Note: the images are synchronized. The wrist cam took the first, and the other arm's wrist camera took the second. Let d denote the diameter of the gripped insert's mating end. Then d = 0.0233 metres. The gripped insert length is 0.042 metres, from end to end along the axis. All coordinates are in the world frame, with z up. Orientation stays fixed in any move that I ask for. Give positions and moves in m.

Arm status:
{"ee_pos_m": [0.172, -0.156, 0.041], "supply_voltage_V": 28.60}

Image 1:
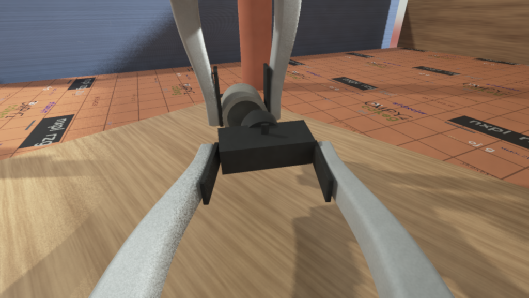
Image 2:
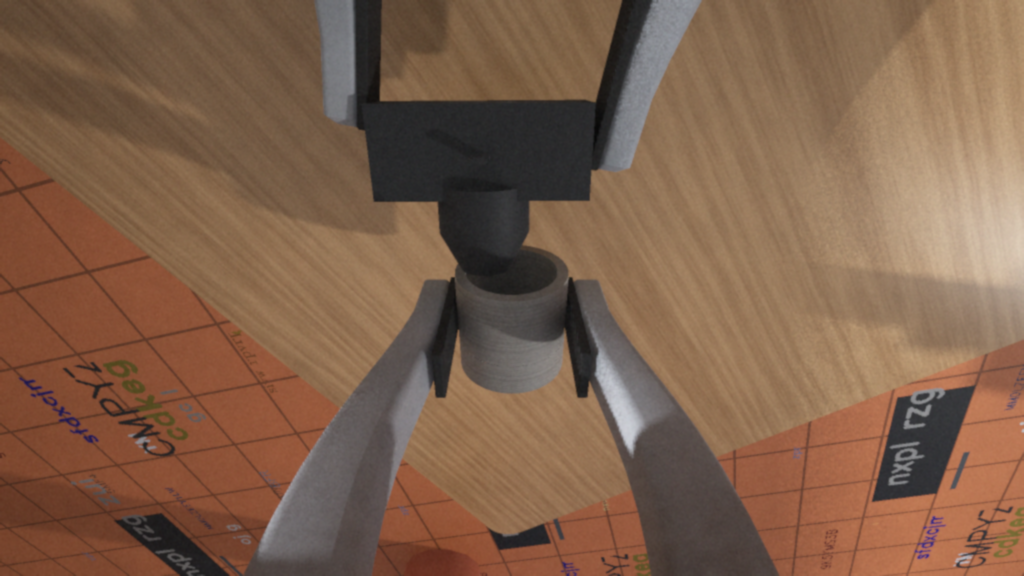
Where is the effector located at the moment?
[0.172, -0.156, 0.041]
